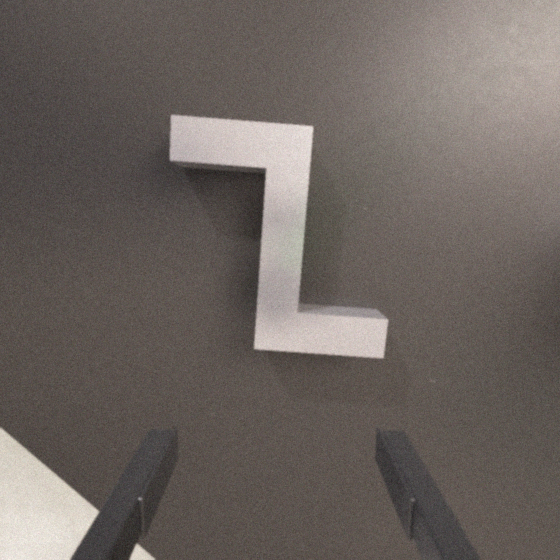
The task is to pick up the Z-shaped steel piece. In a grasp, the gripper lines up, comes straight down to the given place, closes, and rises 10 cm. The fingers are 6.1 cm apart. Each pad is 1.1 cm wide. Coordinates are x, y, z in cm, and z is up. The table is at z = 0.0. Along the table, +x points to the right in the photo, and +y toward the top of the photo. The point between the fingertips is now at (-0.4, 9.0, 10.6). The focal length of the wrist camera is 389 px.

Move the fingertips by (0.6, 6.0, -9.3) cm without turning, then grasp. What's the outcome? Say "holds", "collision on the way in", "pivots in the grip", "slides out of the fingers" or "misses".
holds

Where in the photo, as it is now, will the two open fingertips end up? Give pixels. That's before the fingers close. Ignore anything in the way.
(230, 234) and (346, 235)

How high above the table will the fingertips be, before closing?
1.3 cm
